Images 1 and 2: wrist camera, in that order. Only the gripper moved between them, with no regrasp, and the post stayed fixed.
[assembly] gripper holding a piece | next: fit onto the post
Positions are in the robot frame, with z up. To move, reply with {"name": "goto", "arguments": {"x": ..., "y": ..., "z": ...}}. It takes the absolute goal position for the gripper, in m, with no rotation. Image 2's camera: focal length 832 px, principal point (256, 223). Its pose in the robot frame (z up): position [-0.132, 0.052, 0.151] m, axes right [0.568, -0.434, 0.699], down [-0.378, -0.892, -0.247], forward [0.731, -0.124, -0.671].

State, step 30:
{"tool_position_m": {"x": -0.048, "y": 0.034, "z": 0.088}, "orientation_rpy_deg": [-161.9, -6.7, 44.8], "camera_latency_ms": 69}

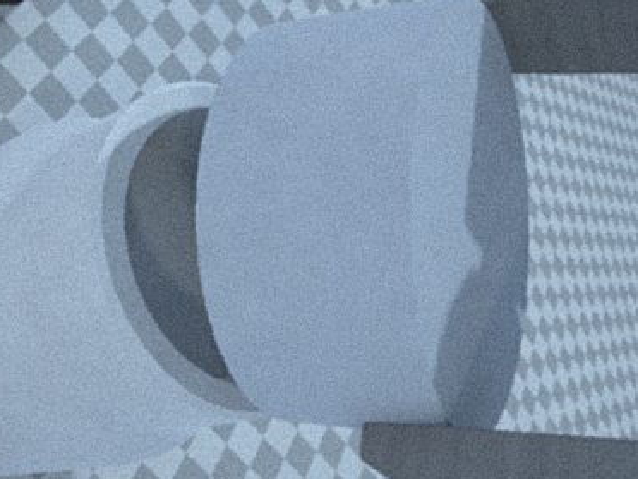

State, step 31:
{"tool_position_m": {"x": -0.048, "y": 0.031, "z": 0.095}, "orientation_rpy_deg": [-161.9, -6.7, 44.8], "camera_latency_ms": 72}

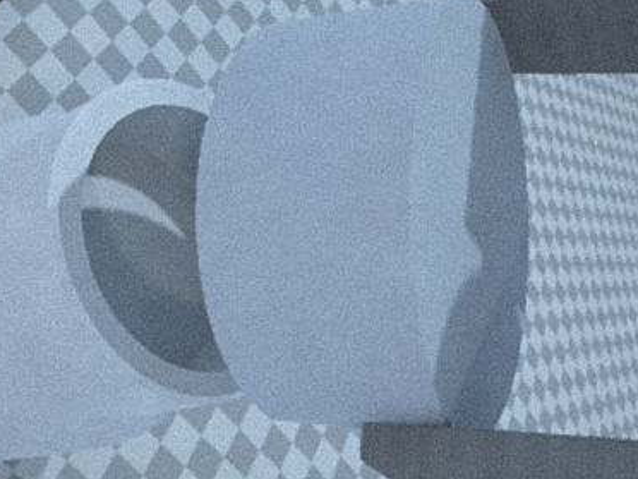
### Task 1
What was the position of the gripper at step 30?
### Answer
{"x": -0.048, "y": 0.034, "z": 0.088}
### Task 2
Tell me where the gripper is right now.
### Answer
{"x": -0.048, "y": 0.031, "z": 0.095}
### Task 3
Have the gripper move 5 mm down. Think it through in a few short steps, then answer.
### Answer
Now at {"x": -0.048, "y": 0.031, "z": 0.095}
Move by {"x": 0.000, "y": 0.000, "z": -0.005}
x: -0.048 + 0.000 = -0.048
y: 0.031 + 0.000 = 0.031
z: 0.095 - 0.005 = 0.090
Answer: {"name": "goto", "arguments": {"x": -0.048, "y": 0.031, "z": 0.090}}
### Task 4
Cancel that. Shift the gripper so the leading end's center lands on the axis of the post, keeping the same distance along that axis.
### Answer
{"name": "goto", "arguments": {"x": -0.050, "y": 0.034, "z": 0.095}}
